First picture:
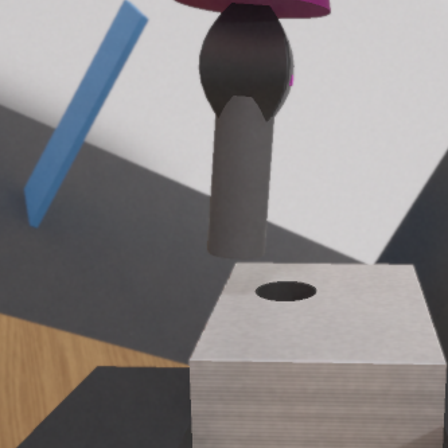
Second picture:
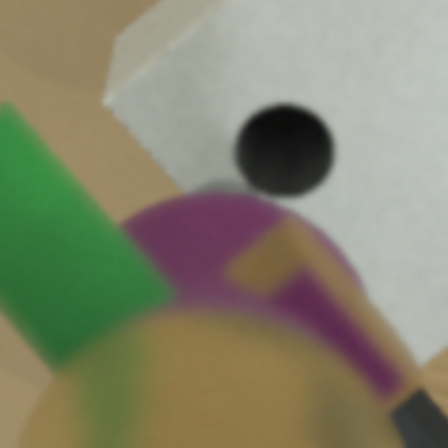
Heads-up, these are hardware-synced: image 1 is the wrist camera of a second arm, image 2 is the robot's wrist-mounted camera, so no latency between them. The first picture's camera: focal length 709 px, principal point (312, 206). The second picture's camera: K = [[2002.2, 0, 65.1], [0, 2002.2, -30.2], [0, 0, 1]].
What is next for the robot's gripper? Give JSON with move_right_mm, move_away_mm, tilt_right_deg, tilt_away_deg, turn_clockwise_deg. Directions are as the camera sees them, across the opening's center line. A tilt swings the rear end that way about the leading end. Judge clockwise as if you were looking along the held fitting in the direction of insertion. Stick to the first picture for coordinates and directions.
{"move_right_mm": 5.2, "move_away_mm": -0.4, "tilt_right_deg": -5, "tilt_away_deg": -5, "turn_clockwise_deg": 0}
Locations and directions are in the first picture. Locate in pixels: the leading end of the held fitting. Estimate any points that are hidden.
(235, 253)
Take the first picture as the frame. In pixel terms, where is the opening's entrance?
(286, 290)
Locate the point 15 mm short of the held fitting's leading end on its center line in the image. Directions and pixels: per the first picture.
(245, 108)
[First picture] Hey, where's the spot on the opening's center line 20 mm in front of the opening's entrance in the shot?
(284, 99)
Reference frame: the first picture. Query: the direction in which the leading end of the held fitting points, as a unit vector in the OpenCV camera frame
[-0.08, 0.99, 0.12]
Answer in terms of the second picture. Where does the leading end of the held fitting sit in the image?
(224, 225)
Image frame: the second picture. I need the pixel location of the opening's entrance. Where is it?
(284, 151)
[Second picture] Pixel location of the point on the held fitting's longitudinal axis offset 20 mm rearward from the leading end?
(219, 317)
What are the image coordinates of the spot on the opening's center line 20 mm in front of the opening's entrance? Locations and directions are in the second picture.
(293, 270)
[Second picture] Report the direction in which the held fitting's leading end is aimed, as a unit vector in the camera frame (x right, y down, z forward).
[0.09, -0.11, 0.99]
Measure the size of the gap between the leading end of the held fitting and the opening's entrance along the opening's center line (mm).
4.1 mm
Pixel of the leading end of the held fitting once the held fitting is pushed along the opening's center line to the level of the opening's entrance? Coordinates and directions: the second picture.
(224, 203)
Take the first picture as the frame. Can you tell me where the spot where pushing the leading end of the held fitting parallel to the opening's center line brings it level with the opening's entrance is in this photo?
(236, 290)
